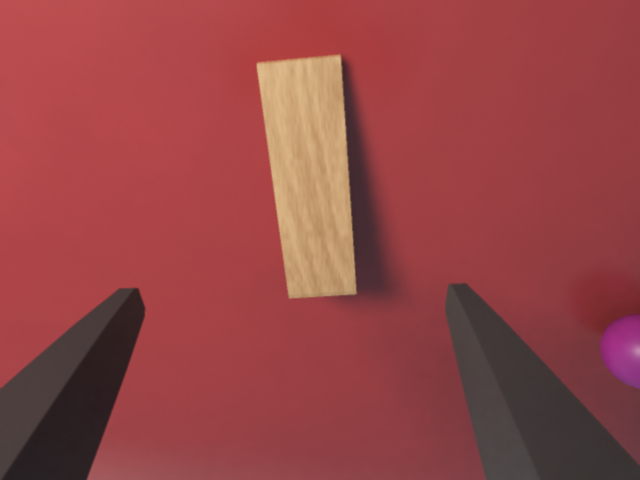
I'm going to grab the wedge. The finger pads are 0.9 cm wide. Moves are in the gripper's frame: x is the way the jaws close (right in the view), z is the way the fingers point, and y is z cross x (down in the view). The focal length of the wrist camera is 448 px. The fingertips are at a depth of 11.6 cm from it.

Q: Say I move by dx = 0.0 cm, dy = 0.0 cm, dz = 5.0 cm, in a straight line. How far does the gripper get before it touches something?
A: All the way

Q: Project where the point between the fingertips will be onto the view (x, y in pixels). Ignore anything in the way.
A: [301, 198]
